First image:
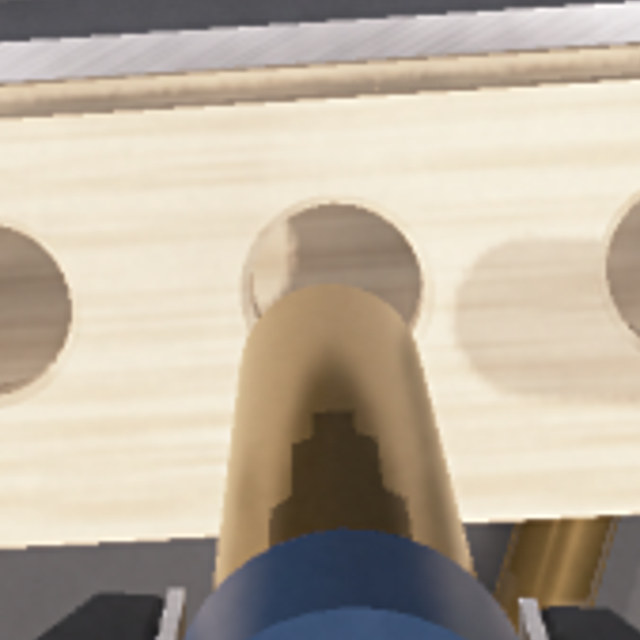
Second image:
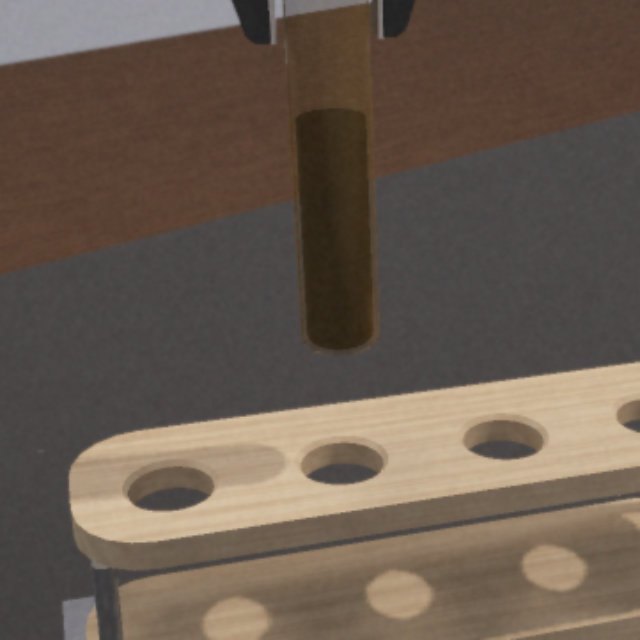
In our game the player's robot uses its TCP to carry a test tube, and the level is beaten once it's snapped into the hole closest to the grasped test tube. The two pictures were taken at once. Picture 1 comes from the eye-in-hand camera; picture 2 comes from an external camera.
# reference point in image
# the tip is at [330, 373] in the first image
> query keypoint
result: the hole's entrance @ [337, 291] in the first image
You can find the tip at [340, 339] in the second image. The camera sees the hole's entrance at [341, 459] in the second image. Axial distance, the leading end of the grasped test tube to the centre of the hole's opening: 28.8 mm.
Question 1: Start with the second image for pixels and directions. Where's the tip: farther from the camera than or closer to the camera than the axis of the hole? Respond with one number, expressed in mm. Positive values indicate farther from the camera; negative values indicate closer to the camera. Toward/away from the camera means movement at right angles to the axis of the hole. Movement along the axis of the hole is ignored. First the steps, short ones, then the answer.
Tip at [340, 339], hole at [341, 459]
Gap along the axis ≈ 28.8 mm
Pushed straight in, it lands at [344, 454]
Its miss has a component of 4.7 px farther from the camera
Scale that way ≈ 2.33 px/mm
Offset = 4.7 / 2.33 = 2.0 mm
Answer: 2.0
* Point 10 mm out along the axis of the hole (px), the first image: [338, 311]
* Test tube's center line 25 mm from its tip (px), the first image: [335, 447]
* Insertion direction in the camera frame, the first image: [0.04, 0.01, 1.00]
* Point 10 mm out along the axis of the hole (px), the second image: [340, 420]
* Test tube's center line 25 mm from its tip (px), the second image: [335, 233]
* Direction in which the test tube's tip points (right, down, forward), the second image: [0.03, 0.93, 0.36]
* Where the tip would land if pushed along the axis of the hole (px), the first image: [330, 309]
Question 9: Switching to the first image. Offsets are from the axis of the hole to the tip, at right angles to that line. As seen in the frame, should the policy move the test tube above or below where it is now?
Above
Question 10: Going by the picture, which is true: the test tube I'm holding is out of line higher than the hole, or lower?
lower
